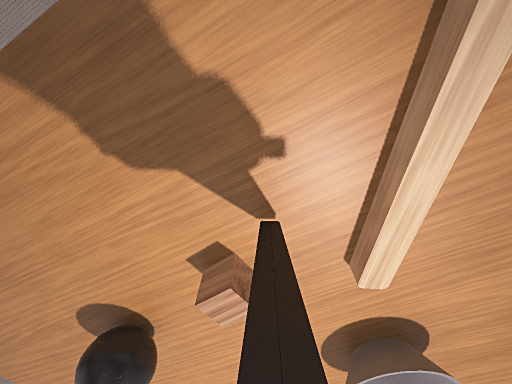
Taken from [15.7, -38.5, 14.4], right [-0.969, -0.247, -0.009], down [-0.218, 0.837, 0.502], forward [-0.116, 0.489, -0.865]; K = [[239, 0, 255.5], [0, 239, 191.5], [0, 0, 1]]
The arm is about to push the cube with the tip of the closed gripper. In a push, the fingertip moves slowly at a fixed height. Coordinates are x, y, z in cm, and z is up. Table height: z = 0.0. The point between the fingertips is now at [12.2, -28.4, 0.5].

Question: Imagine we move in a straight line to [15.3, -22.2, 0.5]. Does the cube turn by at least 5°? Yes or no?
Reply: Yes

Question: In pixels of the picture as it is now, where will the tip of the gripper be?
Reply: [213, 272]

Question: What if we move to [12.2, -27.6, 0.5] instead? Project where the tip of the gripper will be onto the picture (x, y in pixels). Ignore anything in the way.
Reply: [267, 230]

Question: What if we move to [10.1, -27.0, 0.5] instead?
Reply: [290, 242]

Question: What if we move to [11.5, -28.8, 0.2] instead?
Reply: [280, 218]
